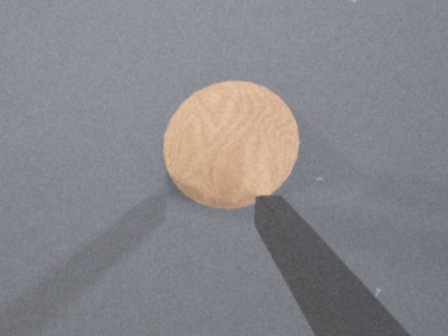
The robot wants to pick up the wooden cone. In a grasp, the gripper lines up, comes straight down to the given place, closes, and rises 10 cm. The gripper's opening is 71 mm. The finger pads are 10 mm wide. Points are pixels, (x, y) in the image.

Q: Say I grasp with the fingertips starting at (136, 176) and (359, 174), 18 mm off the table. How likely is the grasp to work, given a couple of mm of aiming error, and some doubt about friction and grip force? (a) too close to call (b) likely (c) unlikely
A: a
